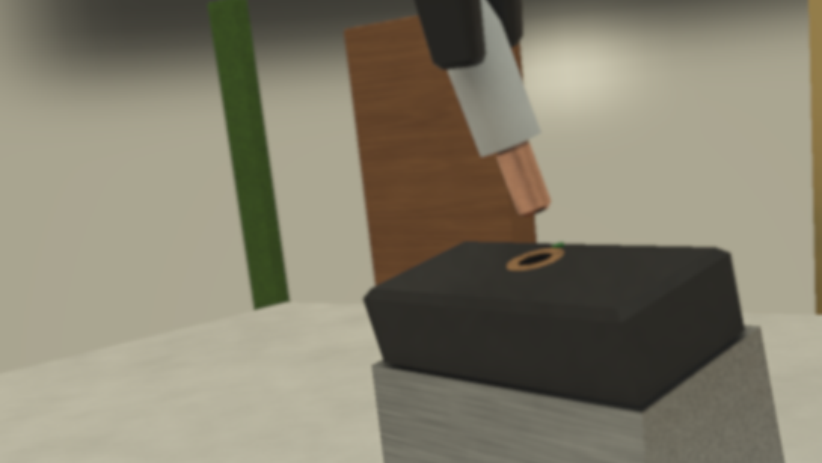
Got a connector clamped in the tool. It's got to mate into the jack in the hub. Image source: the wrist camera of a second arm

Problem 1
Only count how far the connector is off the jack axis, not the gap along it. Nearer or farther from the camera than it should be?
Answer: nearer

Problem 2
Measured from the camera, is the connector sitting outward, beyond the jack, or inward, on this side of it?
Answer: Inward

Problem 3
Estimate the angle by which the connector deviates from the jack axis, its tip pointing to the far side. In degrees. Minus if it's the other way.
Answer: -6

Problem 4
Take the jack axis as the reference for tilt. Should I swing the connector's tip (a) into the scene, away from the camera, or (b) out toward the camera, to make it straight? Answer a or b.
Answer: a

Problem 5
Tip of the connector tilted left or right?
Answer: Right

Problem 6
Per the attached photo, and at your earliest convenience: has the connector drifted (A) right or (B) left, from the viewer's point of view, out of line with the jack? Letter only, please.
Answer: A

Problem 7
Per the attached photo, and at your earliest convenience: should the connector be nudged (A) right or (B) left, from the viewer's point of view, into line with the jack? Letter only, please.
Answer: B

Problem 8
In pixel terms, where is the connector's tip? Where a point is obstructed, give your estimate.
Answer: [536, 212]

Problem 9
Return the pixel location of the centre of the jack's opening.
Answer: [535, 259]

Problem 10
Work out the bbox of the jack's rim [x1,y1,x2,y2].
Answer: [518, 252, 552, 266]

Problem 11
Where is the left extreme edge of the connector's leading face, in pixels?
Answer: [525, 216]

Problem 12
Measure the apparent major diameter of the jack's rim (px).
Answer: 36 px

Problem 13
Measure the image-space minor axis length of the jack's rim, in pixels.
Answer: 10 px

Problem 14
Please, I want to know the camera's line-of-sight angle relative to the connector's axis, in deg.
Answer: 82°

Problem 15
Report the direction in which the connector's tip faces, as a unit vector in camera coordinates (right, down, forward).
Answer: [0.36, 0.89, 0.27]

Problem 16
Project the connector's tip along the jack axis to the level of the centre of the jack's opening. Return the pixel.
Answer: [549, 261]
